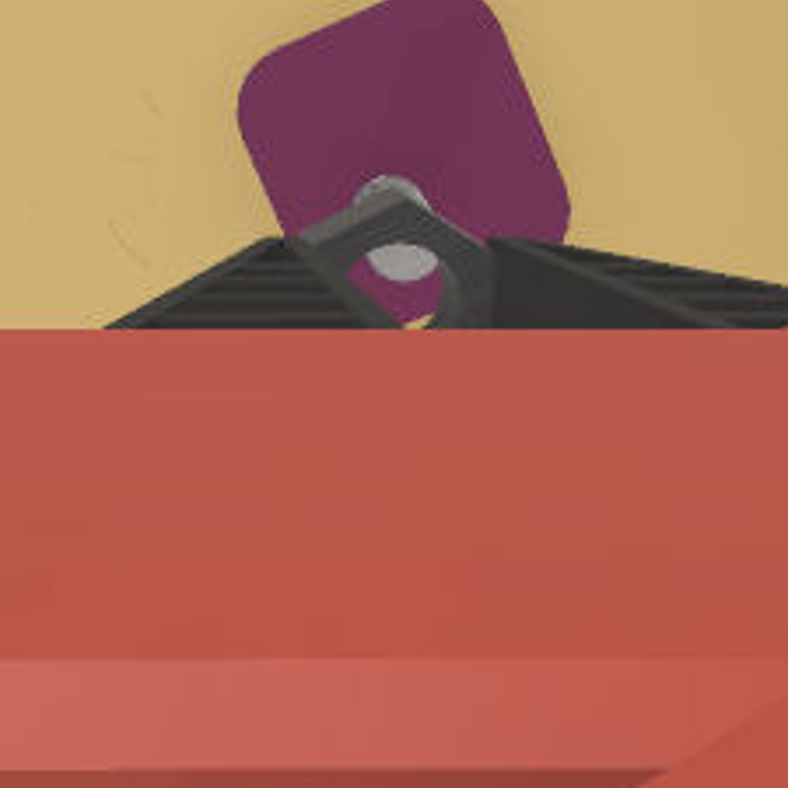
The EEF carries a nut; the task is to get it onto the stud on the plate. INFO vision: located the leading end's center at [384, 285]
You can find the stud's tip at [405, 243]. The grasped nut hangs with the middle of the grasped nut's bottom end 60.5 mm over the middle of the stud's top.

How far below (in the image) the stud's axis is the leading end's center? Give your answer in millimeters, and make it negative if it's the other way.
-6.8

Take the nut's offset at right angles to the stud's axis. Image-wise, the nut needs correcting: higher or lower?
Lower
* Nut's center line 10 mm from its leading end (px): [398, 304]
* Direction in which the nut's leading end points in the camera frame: [0.00, -0.19, 0.98]
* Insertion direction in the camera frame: [0.06, -0.21, 0.98]
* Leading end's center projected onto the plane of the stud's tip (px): [349, 196]
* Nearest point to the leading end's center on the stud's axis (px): [458, 347]
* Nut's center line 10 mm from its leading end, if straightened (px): [392, 306]
